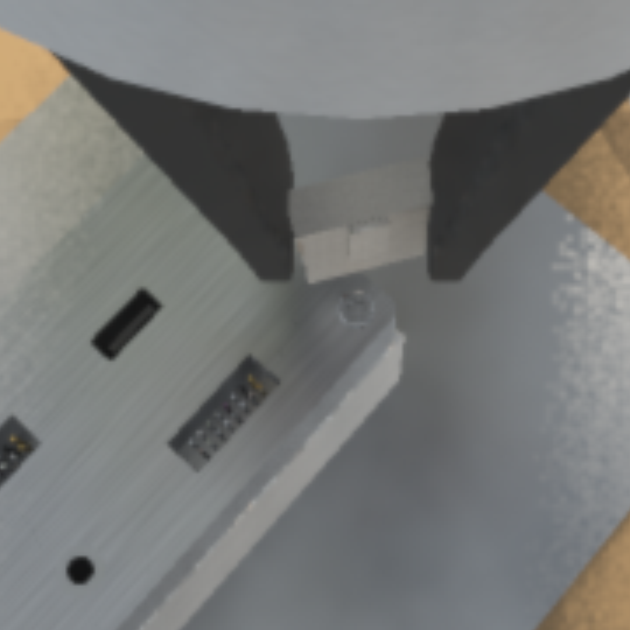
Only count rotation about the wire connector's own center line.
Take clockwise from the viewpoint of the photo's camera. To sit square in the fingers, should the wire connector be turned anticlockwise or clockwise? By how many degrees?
15 degrees clockwise
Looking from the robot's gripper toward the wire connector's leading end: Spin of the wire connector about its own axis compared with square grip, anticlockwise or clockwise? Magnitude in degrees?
15 degrees anticlockwise
